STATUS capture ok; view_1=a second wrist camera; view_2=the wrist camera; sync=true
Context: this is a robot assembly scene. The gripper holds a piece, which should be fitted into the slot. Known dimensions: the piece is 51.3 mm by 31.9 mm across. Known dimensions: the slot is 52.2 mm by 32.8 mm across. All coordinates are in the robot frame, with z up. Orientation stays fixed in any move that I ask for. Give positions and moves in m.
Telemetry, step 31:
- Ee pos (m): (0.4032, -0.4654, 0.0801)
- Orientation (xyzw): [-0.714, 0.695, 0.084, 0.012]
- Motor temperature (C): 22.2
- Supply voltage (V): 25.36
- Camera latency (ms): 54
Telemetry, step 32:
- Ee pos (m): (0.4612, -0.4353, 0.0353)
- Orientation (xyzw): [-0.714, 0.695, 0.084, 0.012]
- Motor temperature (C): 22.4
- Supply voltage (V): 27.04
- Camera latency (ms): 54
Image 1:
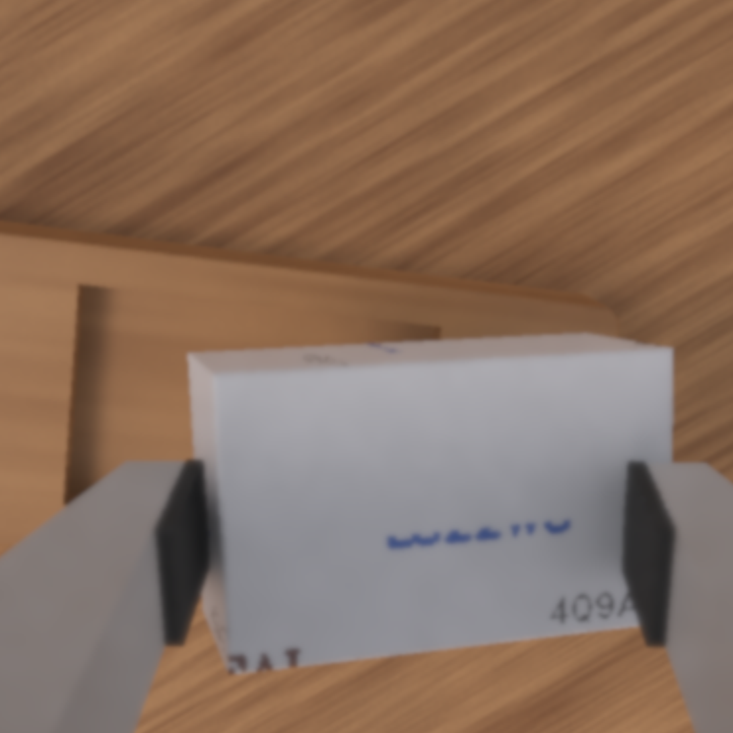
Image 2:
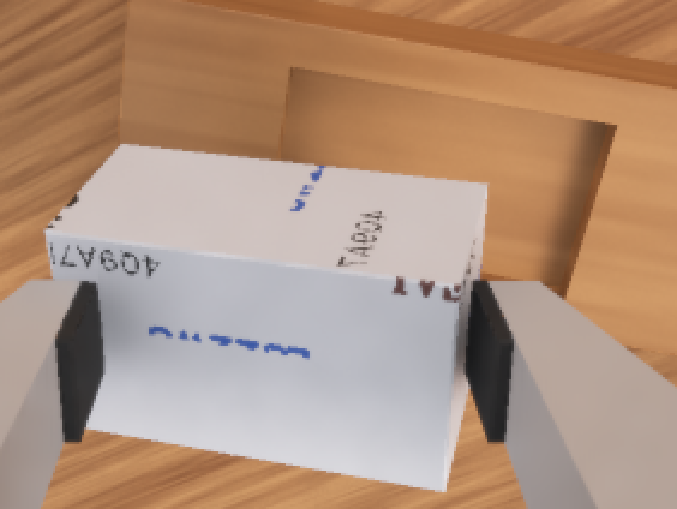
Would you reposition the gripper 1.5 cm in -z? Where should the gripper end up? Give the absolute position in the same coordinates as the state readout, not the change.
(0.4612, -0.4353, 0.0203)
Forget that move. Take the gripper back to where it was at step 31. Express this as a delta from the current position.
(-0.0580, -0.0301, 0.0448)
